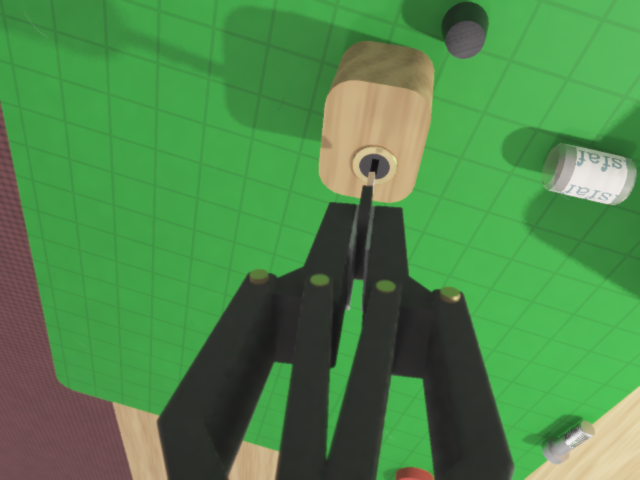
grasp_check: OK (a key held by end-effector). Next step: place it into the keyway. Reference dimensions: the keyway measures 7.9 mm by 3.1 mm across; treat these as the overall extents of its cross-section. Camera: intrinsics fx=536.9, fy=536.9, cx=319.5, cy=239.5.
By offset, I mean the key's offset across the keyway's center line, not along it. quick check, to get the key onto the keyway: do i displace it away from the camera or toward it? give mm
away from the camera, 3.7 mm
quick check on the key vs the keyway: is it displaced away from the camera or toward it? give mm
toward the camera, 3.7 mm
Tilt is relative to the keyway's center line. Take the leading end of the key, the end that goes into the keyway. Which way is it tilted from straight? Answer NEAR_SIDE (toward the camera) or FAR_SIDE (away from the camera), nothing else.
FAR_SIDE
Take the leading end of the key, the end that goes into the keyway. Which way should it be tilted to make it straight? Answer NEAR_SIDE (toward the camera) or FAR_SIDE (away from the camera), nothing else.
NEAR_SIDE
